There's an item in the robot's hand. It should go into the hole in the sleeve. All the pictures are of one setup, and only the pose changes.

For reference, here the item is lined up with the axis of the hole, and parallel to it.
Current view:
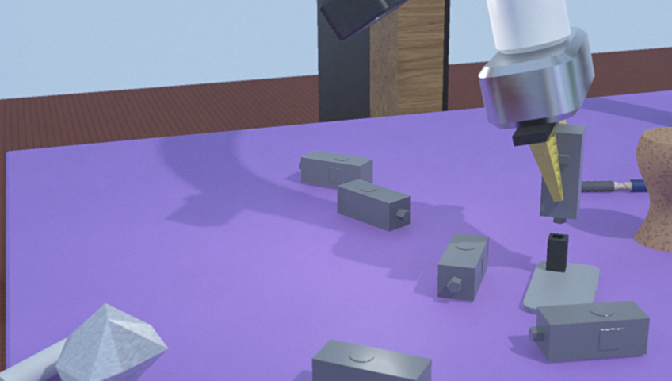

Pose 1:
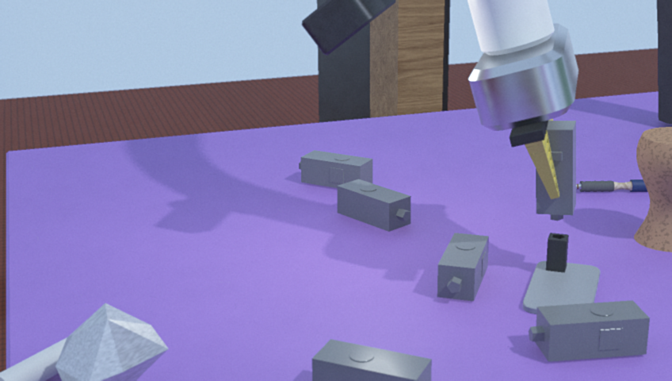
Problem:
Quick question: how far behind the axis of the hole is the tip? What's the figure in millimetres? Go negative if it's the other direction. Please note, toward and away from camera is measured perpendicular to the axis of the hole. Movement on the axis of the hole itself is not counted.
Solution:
0
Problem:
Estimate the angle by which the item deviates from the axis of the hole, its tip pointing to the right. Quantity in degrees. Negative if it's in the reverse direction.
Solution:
3.6
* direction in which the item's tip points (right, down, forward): [0.07, 0.95, 0.31]

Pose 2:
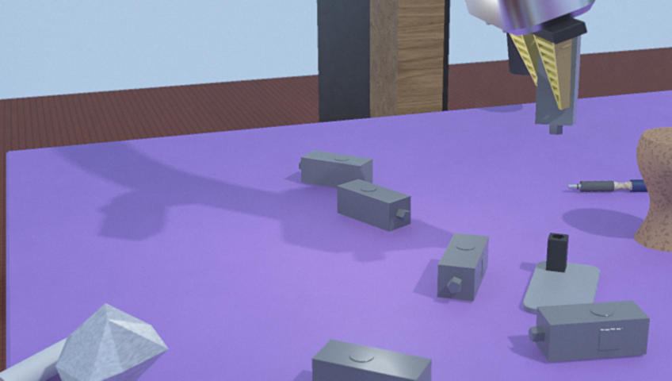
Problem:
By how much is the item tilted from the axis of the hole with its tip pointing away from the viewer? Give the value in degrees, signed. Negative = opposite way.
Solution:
-9.0
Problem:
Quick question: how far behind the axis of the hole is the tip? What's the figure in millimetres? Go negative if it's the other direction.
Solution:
0
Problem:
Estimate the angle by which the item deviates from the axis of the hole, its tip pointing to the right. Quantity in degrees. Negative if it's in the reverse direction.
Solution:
0.5
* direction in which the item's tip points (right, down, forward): [-0.02, 0.98, 0.17]
